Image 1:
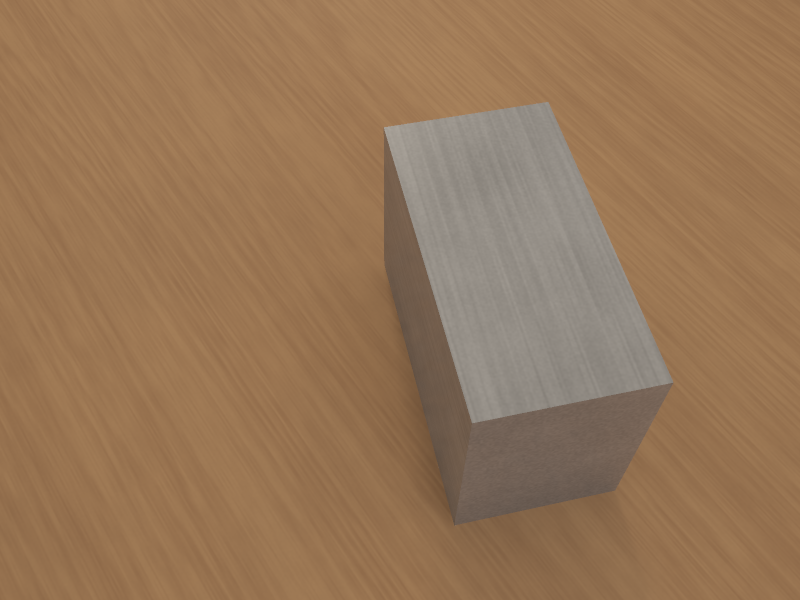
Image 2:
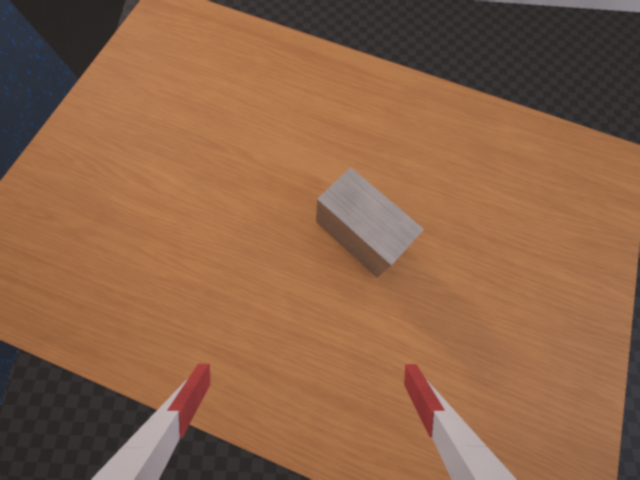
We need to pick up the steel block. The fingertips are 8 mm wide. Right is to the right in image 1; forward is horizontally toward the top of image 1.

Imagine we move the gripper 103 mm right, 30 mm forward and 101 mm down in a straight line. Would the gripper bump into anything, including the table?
No
